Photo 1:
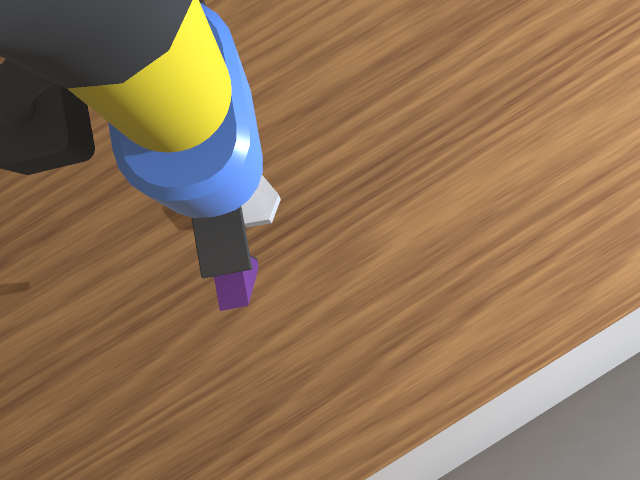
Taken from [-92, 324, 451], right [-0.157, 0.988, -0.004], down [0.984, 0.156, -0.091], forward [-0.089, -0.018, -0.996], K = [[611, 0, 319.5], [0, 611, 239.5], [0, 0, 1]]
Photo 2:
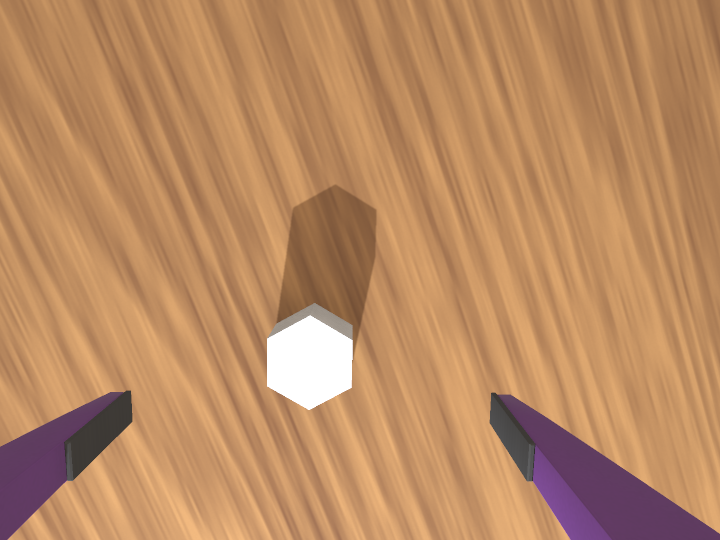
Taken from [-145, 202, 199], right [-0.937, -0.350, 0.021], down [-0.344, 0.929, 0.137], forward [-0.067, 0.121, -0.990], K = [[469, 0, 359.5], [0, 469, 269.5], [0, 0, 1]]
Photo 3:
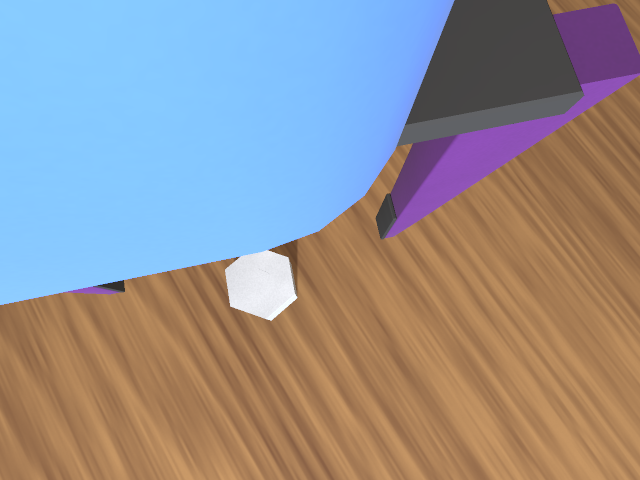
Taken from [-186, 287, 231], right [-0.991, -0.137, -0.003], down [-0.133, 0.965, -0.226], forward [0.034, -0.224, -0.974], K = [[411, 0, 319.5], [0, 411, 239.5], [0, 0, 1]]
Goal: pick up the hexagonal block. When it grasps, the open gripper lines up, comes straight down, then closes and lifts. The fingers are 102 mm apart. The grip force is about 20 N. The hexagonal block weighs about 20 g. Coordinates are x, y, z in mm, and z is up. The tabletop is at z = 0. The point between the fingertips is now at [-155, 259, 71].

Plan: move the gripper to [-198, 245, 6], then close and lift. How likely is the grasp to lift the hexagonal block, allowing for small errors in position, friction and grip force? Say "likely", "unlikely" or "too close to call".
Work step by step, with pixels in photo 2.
Open fingertips: [310, 343] and [548, 345]
Their height above the table: 6 mm
Way in: a finger hits the hexagonal block at [306, 367].
Answer: unlikely
